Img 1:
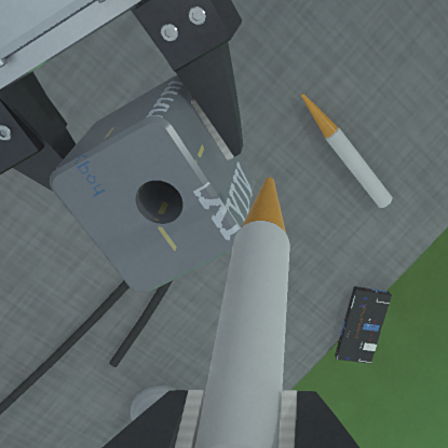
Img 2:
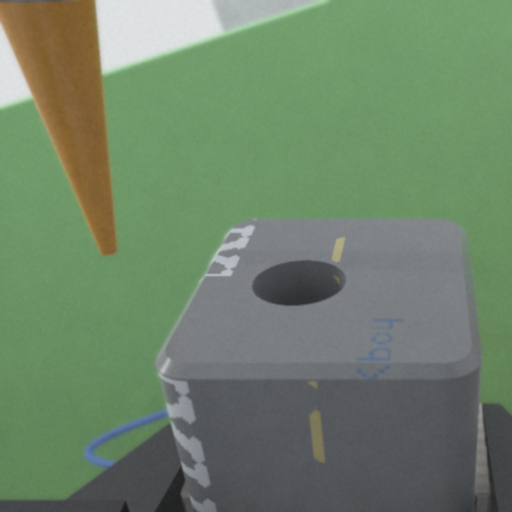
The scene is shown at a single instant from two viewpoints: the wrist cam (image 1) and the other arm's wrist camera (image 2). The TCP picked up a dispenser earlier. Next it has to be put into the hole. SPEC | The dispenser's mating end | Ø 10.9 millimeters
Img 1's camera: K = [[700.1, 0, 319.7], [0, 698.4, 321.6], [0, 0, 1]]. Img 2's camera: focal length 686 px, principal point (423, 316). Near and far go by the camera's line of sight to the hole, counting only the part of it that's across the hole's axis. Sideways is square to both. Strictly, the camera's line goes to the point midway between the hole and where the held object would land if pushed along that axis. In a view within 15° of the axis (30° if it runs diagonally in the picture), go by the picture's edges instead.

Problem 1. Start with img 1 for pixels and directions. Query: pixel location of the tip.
(269, 181)
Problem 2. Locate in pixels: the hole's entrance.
(159, 202)
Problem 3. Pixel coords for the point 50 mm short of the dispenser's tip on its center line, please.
(256, 288)
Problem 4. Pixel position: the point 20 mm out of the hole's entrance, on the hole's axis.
(142, 238)
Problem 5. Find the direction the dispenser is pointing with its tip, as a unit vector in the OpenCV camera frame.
[-0.01, -0.58, 0.82]
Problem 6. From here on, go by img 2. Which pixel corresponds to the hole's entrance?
(299, 281)
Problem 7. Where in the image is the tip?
(109, 251)
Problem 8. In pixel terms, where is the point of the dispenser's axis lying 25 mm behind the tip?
(60, 63)
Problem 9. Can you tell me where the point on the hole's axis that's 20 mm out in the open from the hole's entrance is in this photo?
(282, 127)
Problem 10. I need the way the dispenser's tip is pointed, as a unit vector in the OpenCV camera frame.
[0.00, 0.86, 0.51]
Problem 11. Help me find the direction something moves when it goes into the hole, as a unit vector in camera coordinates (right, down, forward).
[0.00, 0.85, 0.53]
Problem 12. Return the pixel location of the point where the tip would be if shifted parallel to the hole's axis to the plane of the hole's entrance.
(109, 253)
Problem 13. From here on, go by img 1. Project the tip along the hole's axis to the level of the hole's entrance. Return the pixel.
(269, 180)
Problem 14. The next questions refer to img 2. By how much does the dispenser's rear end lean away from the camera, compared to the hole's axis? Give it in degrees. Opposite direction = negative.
1
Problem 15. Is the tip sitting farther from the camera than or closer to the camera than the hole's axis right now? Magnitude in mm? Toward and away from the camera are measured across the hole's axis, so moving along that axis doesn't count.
farther, 17.2 mm
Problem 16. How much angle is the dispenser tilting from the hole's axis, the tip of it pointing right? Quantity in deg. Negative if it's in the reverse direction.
-1
